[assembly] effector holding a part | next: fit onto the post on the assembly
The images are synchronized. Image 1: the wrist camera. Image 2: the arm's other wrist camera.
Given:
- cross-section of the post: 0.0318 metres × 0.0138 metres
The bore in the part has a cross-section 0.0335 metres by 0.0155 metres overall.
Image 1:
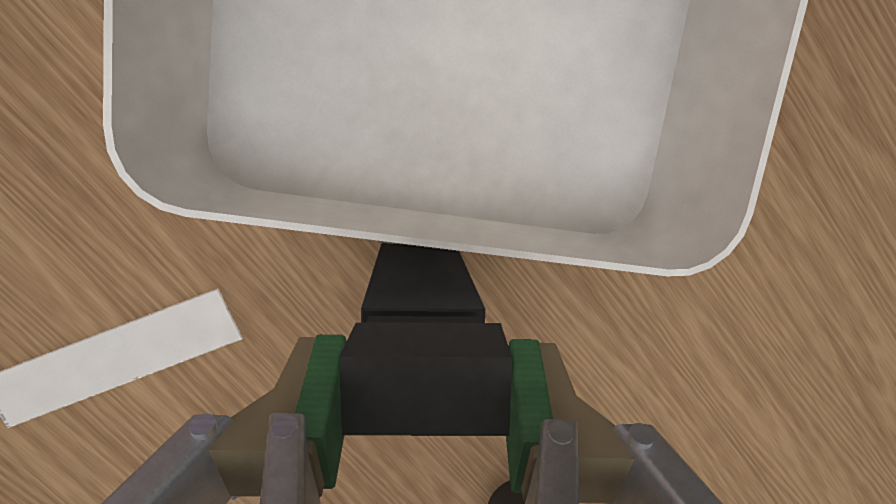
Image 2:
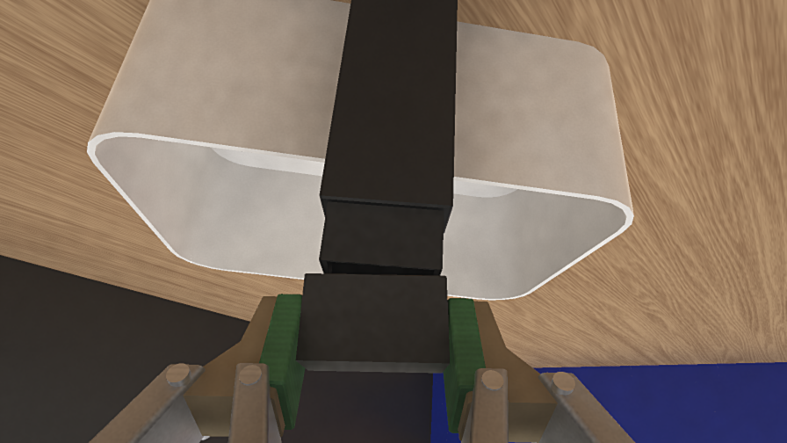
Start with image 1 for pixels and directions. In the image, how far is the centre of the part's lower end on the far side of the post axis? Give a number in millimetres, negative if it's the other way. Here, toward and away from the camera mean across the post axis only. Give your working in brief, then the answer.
Image 1: leading end at [428, 356], post at [424, 362]
Image 2: leading end at [376, 284], post at [380, 273]
Let g be the gap along the axis, d the offset away from image 1's camera, and s the offset to the right in image 1
s ≈ 1.1 mm
In image 1 it looks -1.5 mm out along the axis: 0.4 g + 0.92 d - 0.01 s = -1.5
In image 2 it looks 3.2 mm out along the axis: 0.95 g - 0.32 d + 0.04 s = 3.2
Solving: g = 2.4 mm, d = -2.7 mm
Answer: -2.7
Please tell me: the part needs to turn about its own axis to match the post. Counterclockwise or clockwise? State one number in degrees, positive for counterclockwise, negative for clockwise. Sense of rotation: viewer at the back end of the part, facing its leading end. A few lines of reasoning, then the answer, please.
Across its leading end, its midline runs from [357, 356] to [499, 356]
Matched to the post, that would run from [357, 354] to [499, 357]
So it's rolled about 1° counterclockwise
Answer: -1
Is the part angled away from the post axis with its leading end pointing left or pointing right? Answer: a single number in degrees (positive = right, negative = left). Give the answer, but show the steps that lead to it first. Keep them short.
Leading end at [428, 356]
20 mm back along its center line: [426, 393]
If it were straight, that would be at [431, 393]
The difference has a component of 5.4 px left
At about 4.63 px/mm, that's 5.4 / 4.63 = 1.2 mm
Its back end leans asin(1.2 / 20) = 3° that way, so its leading end points right
Answer: 3
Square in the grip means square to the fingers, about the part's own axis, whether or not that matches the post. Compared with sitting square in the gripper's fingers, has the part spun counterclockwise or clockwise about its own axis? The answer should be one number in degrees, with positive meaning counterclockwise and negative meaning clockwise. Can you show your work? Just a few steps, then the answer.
Across its leading end, its midline runs from [357, 356] to [499, 356]
Square in the fingers, that would run from [357, 354] to [499, 357]
So it's rolled about 1° counterclockwise
Answer: 1
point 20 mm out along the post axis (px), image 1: [427, 399]
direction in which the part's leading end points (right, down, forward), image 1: [-0.01, -0.21, 0.98]
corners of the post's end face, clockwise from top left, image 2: [318, 259], [442, 269], [436, 285], [324, 276]
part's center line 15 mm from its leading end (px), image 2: [374, 340]
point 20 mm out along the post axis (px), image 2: [373, 348]
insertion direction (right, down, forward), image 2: [0.08, -0.90, 0.42]
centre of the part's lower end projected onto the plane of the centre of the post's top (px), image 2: [377, 276]
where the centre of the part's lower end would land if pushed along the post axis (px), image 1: [428, 352]
